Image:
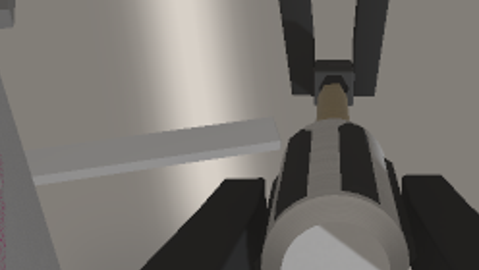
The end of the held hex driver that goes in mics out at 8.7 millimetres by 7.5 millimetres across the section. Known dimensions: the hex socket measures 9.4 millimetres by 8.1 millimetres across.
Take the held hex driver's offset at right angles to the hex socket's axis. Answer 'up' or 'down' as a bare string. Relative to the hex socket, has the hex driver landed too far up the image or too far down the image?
down

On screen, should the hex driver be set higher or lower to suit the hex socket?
higher

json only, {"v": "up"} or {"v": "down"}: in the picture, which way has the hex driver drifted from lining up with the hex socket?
{"v": "down"}
